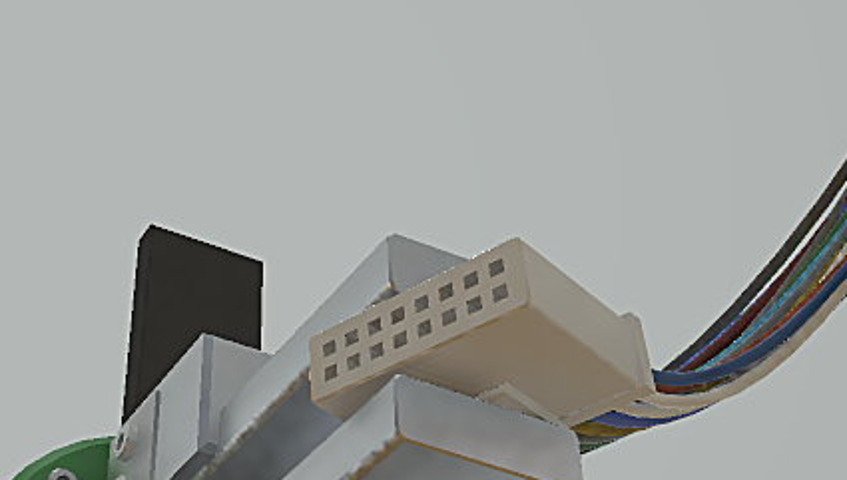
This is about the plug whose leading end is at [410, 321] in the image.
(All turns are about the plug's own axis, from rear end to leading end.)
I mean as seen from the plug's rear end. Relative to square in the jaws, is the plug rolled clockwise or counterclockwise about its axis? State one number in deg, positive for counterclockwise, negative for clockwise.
-1
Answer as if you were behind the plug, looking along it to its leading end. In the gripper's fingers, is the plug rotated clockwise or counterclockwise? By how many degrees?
1 degree clockwise
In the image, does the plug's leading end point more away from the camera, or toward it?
toward
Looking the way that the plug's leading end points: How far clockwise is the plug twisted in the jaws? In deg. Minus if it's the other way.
1
